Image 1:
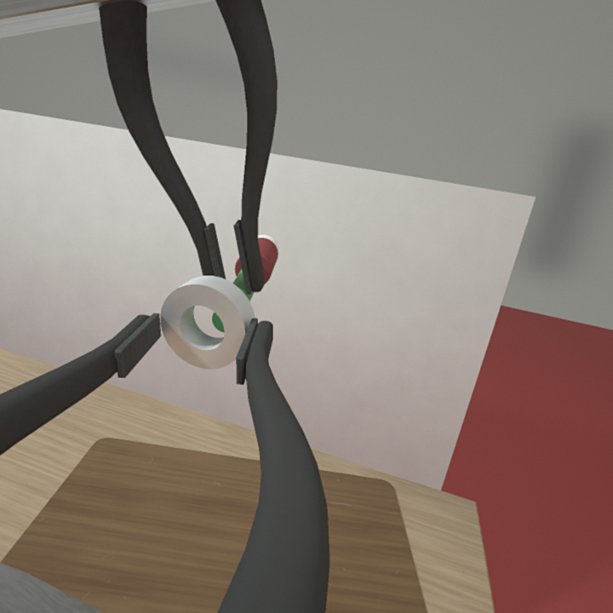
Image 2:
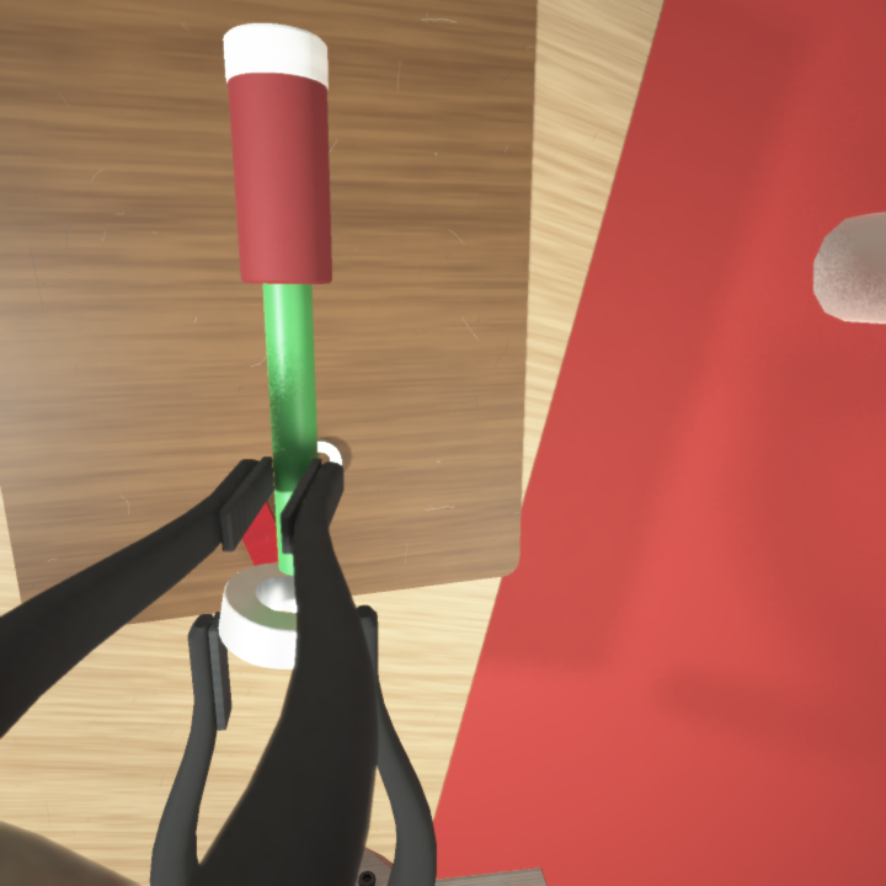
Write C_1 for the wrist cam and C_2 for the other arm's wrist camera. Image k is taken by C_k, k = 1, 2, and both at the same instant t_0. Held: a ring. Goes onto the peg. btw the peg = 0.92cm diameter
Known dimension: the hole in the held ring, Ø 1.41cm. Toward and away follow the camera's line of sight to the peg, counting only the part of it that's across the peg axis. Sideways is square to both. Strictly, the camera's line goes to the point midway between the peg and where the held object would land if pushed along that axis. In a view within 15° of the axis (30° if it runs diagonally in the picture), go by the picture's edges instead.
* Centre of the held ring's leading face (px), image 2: (289, 593)
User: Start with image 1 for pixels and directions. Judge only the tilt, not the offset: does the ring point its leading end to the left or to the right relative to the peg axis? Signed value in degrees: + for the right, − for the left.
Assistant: 9
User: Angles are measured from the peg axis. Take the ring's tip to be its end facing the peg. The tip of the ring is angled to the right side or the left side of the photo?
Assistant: It is angled to the right side.
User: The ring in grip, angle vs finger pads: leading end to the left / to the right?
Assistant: Right
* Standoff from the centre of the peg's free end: 5 mm
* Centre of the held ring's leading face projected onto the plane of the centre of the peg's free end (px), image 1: (218, 311)
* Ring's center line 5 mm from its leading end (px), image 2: (285, 613)
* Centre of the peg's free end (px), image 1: (226, 320)
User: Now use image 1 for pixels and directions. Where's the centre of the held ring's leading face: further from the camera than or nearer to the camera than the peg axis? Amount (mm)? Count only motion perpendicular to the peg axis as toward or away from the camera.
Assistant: 1 mm nearer
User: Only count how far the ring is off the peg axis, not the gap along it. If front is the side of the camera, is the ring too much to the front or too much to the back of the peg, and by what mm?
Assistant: Too much to the front, 1 mm.
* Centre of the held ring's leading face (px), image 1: (214, 317)
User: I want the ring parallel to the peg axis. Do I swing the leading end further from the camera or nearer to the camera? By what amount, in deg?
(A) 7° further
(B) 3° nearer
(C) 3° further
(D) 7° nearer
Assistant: A
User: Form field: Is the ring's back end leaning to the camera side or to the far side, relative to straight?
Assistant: The back end leans 7° to the far side.
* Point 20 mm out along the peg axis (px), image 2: (304, 644)
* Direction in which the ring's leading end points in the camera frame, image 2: [0.21, -0.94, -0.26]
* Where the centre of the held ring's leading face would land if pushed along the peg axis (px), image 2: (288, 572)
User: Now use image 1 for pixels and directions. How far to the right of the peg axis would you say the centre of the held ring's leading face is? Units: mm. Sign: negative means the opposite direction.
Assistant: -4
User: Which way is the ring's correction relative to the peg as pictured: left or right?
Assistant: Right
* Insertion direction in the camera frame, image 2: [0.02, -0.96, -0.27]
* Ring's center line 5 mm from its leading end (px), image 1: (207, 323)
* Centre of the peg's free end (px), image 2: (300, 565)
